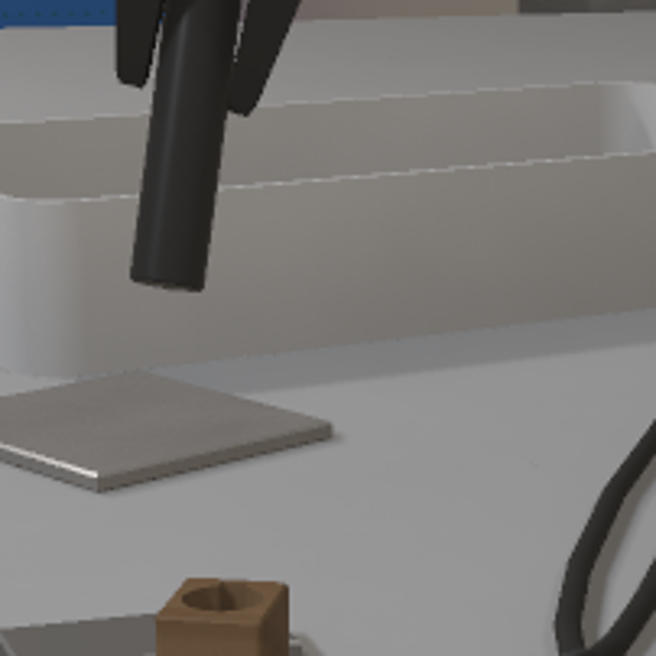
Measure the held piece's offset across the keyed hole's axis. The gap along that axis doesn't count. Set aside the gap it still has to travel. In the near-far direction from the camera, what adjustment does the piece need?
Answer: Move it nearer the camera.

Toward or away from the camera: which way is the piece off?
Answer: Away from the camera

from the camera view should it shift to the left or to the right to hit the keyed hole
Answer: to the right

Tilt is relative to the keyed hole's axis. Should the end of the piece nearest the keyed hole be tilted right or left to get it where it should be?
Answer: right

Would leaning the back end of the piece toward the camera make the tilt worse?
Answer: No
